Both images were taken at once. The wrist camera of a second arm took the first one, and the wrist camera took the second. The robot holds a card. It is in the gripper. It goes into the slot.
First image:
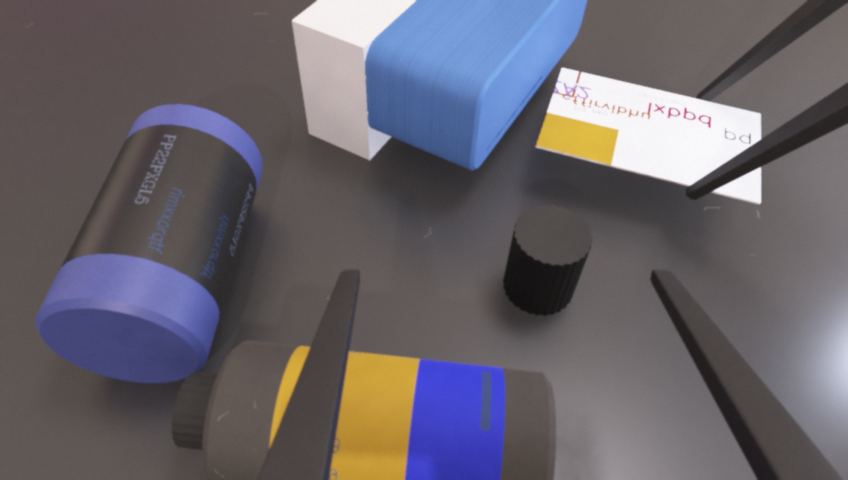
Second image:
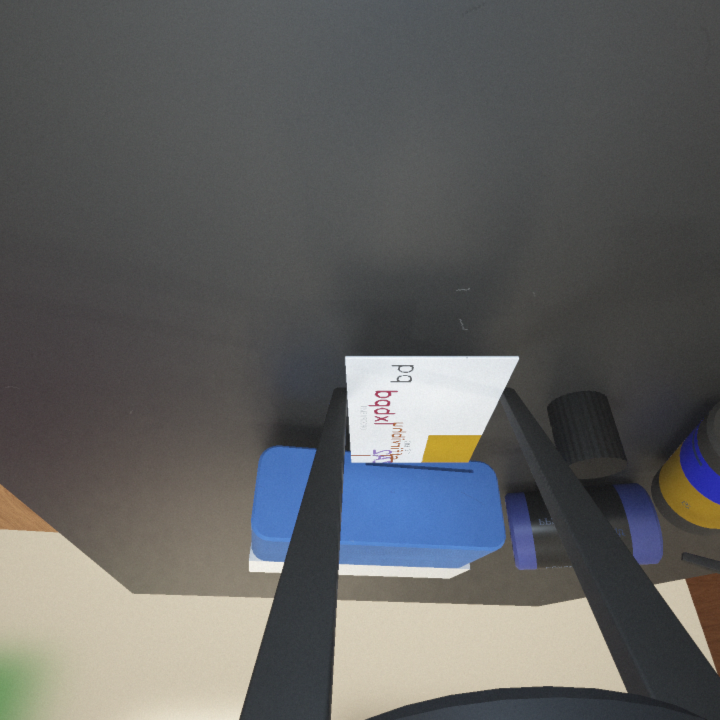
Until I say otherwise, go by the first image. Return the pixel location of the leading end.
(549, 105)
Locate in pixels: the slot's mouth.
(515, 111)
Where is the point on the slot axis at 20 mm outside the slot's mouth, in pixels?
(559, 127)
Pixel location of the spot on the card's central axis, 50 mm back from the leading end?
(669, 134)
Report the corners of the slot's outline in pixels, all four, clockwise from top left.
(541, 76), (540, 79), (487, 149), (488, 146)
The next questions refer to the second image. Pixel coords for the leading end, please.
(409, 461)
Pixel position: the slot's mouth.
(420, 467)
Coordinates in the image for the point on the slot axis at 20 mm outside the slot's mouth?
(433, 452)
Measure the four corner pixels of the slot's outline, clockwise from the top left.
(366, 461), (471, 469), (472, 472), (366, 465)
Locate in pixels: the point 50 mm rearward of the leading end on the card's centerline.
(420, 411)
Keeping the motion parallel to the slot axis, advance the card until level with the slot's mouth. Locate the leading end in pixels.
(403, 470)
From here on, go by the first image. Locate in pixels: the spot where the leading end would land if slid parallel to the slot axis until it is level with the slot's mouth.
(525, 96)
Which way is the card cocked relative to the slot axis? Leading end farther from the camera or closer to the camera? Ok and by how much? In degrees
Closer, 9 deg
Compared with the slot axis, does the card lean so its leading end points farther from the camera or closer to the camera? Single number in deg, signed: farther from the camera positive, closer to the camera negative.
-9
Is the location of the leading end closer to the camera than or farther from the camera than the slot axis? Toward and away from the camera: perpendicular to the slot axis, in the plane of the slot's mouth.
Farther
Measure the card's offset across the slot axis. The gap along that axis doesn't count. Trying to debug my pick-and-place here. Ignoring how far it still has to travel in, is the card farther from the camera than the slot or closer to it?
Farther
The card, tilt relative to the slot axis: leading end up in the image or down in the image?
Down
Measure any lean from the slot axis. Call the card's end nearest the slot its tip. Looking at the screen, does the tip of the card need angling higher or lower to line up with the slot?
Higher
